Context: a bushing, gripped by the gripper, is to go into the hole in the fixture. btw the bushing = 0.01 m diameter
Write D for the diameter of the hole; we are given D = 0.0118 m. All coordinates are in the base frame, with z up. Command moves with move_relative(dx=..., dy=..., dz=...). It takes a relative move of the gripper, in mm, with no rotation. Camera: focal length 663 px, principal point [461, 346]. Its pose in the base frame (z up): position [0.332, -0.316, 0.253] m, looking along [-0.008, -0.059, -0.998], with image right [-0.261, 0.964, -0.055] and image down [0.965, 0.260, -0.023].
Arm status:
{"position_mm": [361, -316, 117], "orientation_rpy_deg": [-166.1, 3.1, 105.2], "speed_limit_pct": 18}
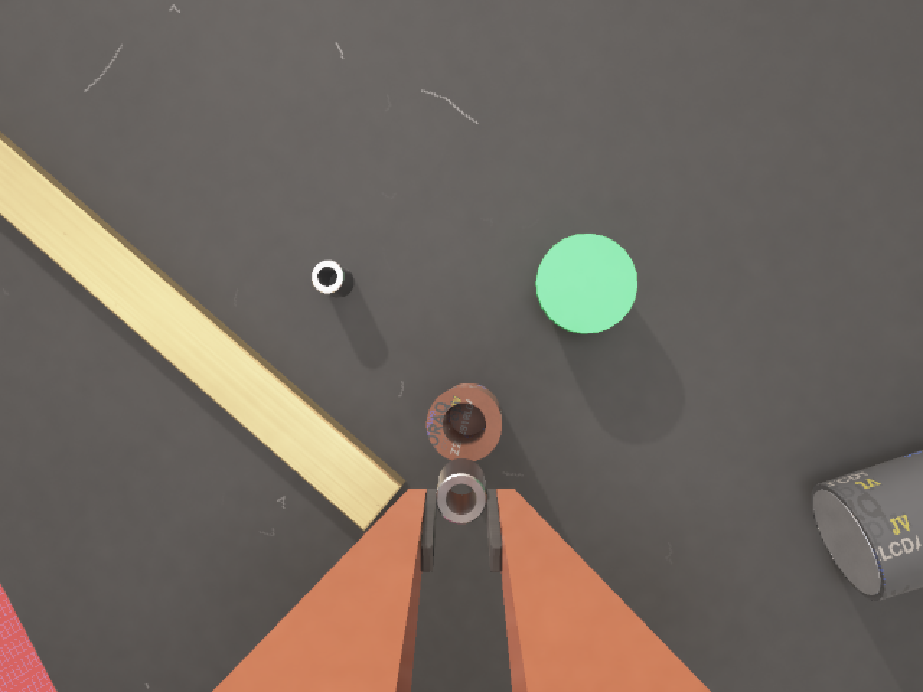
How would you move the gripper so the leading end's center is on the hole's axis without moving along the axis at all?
move_relative(dx=-8, dy=-4, dz=0)
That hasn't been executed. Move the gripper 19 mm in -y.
move_relative(dx=0, dy=-19, dz=0)
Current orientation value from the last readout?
[-166.1, 3.1, 105.2]
